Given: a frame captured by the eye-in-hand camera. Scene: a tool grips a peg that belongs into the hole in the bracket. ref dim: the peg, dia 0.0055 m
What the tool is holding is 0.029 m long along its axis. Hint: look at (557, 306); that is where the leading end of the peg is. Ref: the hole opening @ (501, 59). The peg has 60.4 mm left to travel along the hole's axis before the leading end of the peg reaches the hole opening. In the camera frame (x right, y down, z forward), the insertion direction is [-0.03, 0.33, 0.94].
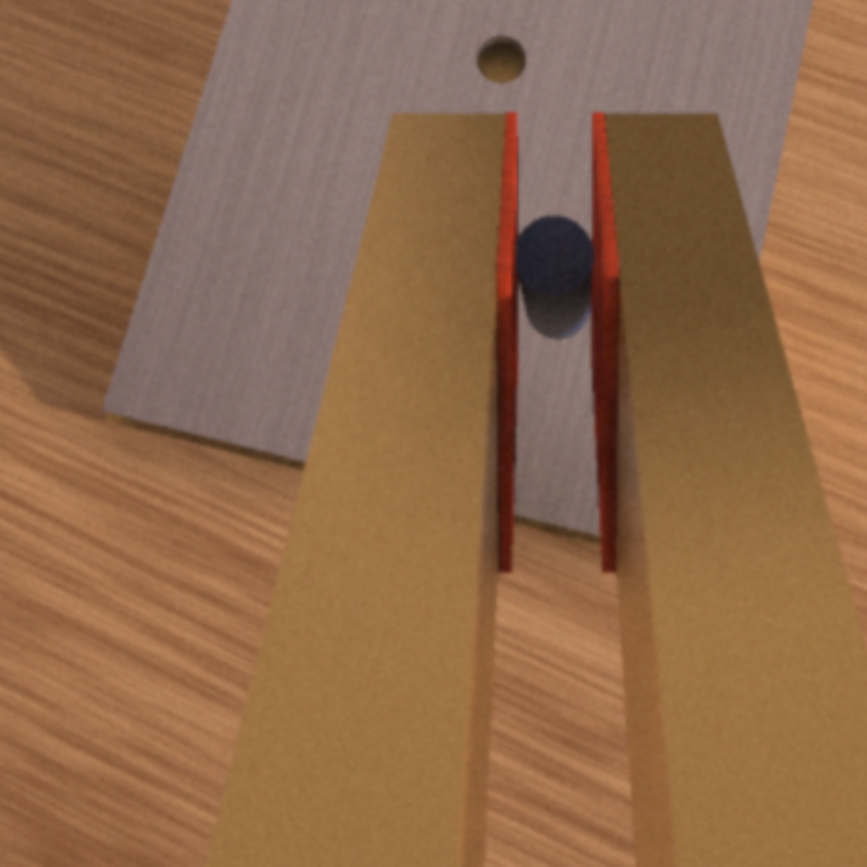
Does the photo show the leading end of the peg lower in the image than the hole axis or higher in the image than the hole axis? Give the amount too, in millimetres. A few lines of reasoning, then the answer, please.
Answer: Tip at (557, 306), hole at (501, 59)
Gap along the axis ≈ 60.4 mm
Pushed straight in, it lands at (538, 406)
Its miss has a component of 346.9 px toward the bottom of the picture
Scale that way ≈ 8.36 px/mm
Offset = 346.9 / 8.36 = 41.5 mm
Answer: lower, 41.5 mm

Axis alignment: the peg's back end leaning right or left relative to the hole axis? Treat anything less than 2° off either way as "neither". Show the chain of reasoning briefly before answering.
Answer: Tip at (557, 306)
20 mm back along its center line: (555, 273)
If it were straight, that would be at (568, 254)
The difference has a component of 12.9 px left
At about 13.7 px/mm, that's 12.9 / 13.7 = 0.9 mm
Its back end leans asin(0.9 / 20) = 3° that way, so its tip points right
Answer: left

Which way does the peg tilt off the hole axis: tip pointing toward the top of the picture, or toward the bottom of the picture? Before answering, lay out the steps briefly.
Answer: Tip at (557, 306)
20 mm back along its center line: (555, 273)
If it were straight, that would be at (568, 254)
The difference has a component of 18.9 px toward the bottom of the picture
At about 13.51 px/mm, that's 18.9 / 13.51 = 1.4 mm
Its back end leans asin(1.4 / 20) = 4° that way, so its tip points toward the top of the picture
Answer: up
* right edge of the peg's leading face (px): (590, 306)
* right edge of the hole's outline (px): (526, 59)
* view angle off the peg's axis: 7°
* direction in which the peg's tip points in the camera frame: [0.02, 0.26, 0.96]
